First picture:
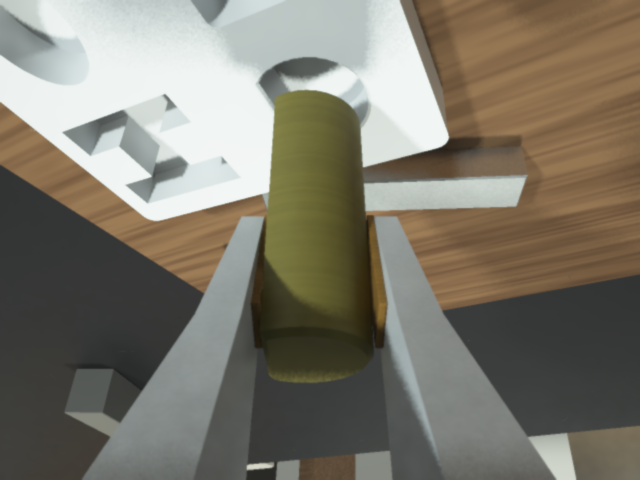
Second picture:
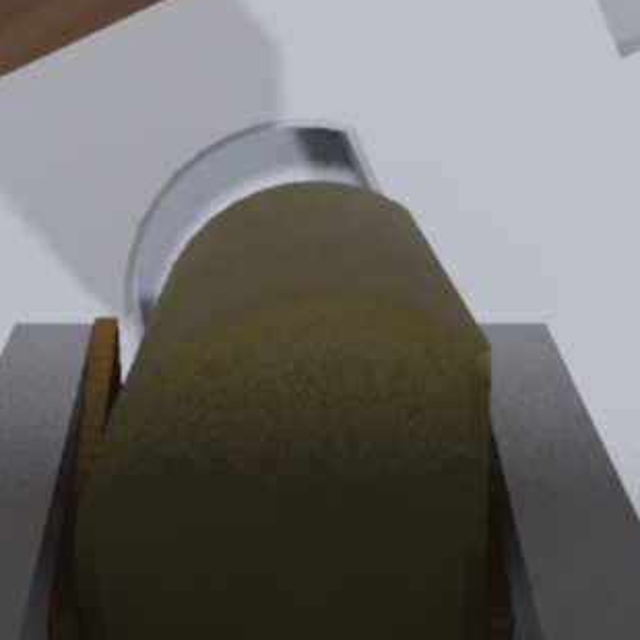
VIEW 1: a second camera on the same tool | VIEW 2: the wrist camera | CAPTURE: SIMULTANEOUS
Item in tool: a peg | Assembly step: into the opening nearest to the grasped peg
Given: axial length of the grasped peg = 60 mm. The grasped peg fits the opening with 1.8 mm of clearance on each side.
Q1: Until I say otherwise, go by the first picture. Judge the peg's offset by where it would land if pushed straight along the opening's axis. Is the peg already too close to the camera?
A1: Yes
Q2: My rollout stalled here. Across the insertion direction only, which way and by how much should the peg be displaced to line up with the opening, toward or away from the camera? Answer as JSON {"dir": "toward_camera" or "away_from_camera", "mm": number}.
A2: {"dir": "away_from_camera", "mm": 1.8}
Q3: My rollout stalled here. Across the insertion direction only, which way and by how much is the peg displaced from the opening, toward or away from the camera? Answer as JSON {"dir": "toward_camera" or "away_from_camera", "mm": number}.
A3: {"dir": "toward_camera", "mm": 1.8}
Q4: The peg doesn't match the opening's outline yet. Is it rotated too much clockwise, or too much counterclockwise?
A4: It's rotated too much clockwise.
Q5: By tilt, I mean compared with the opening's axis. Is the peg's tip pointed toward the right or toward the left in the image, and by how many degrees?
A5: Toward the left, 2°
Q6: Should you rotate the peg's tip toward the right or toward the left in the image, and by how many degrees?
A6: Toward the right, 2°
